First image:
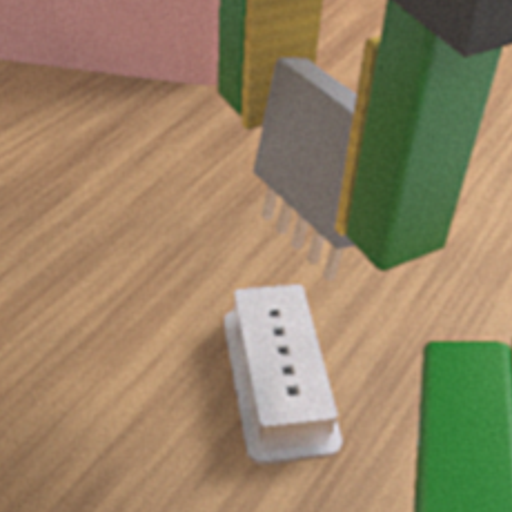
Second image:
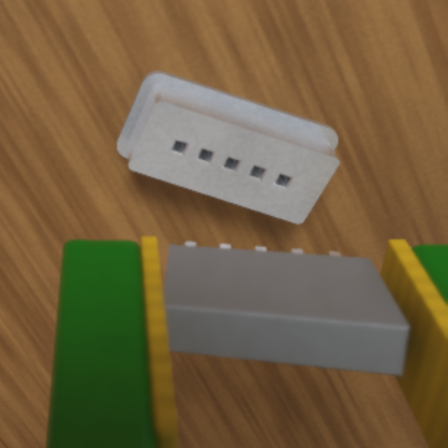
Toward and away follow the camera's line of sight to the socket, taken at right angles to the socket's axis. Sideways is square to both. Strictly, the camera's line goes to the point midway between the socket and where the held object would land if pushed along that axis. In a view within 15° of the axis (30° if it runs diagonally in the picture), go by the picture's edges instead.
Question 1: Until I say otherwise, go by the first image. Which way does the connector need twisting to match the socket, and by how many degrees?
Clockwise, 20°
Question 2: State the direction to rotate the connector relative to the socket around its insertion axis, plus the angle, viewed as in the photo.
clockwise, 20°
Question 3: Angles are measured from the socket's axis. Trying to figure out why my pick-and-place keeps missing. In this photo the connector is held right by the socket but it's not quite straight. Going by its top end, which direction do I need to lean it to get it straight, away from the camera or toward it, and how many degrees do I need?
Toward the camera, 14°
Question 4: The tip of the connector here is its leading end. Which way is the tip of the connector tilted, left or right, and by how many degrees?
Left, 6 degrees
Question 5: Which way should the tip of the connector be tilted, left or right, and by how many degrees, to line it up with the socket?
Right, 6 degrees
